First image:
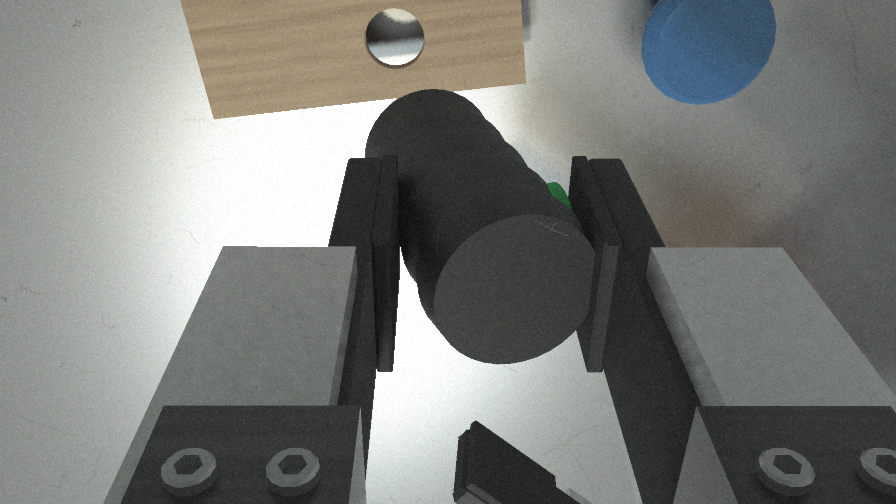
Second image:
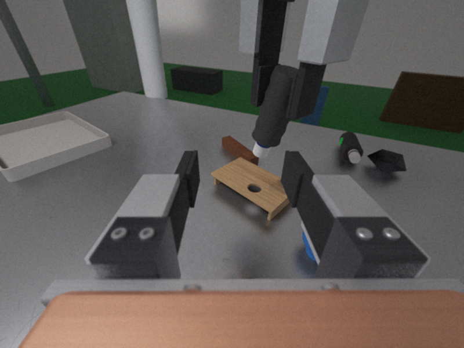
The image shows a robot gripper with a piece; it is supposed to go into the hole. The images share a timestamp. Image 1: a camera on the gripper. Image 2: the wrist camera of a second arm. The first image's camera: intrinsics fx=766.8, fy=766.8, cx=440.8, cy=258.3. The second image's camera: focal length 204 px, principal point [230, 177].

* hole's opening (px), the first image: [394, 39]
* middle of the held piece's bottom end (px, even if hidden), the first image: [411, 124]
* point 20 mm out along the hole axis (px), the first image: [391, 60]
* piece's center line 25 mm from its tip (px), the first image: [437, 166]
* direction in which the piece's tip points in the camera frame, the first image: [-0.24, -0.47, 0.85]
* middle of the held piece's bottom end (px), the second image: [259, 153]
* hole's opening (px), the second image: [254, 187]
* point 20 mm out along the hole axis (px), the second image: [256, 173]
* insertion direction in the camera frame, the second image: [-0.03, 0.80, 0.60]
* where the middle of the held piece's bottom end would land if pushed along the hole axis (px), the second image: [254, 192]
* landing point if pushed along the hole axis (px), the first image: [415, 61]
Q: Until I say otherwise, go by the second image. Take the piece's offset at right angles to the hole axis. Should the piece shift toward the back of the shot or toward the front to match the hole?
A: Toward the back
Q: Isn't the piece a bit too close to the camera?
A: Yes
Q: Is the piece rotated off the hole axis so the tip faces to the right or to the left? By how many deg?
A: 11° left
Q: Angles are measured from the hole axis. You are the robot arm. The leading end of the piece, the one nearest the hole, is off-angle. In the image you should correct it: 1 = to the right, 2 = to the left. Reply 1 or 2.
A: 1
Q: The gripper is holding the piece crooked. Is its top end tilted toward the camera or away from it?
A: toward
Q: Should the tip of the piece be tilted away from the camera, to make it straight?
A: No
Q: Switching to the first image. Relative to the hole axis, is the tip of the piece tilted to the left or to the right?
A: left
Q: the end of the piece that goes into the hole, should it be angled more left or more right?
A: right
